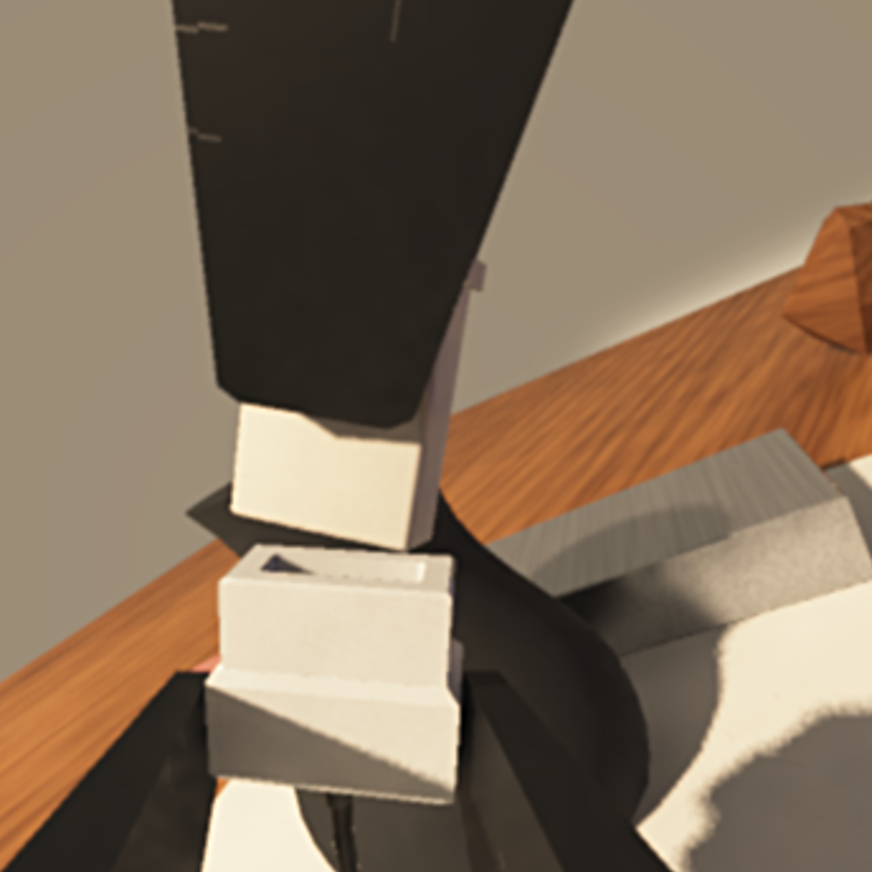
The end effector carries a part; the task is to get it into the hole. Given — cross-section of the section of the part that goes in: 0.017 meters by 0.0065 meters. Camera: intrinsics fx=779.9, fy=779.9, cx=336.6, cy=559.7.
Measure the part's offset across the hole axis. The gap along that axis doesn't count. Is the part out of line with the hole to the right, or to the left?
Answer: left
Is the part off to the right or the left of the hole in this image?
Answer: The left
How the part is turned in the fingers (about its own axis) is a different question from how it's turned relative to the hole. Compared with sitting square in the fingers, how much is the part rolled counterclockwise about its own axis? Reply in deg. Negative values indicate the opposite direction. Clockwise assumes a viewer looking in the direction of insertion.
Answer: -16
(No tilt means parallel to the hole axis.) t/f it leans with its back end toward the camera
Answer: false
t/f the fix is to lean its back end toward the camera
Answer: true
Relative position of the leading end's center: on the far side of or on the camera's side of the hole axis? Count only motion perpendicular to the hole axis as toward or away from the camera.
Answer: Camera's side
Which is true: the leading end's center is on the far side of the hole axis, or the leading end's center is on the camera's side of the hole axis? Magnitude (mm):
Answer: Camera's side, 15.4 mm
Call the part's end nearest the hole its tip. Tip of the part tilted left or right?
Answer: Left
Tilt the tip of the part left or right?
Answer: Right
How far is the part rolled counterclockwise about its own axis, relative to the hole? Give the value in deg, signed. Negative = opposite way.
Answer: -15
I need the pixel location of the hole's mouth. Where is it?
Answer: (343, 566)
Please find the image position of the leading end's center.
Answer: (330, 527)
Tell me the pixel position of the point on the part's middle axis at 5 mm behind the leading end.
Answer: (337, 471)
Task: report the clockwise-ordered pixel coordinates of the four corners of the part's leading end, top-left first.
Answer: (228, 513), (265, 505), (432, 541), (407, 552)
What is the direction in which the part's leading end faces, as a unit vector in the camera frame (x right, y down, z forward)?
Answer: [-0.13, 0.96, 0.24]
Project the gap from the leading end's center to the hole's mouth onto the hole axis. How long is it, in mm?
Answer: 8.5 mm
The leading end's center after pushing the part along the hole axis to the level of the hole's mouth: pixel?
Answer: (329, 616)
